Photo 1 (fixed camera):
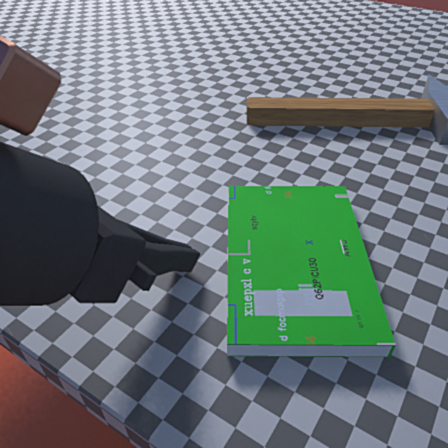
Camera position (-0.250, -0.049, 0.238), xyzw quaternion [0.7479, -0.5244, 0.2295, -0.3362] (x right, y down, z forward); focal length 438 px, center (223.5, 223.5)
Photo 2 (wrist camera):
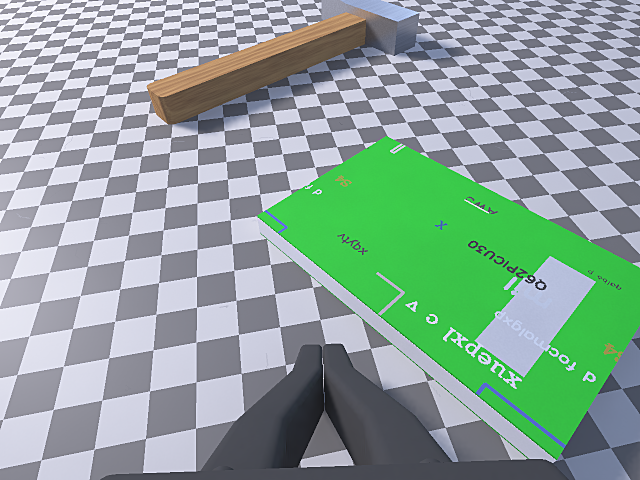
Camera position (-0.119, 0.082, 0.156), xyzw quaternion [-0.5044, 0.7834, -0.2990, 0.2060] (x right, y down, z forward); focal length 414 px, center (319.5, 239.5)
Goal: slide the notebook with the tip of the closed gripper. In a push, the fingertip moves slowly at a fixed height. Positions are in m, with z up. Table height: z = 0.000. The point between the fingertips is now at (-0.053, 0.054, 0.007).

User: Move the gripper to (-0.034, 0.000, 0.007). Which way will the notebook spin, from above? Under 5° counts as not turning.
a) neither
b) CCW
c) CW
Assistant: a

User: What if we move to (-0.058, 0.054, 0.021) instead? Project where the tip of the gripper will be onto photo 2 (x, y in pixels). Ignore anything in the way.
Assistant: (328, 359)

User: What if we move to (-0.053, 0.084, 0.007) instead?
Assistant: (247, 397)
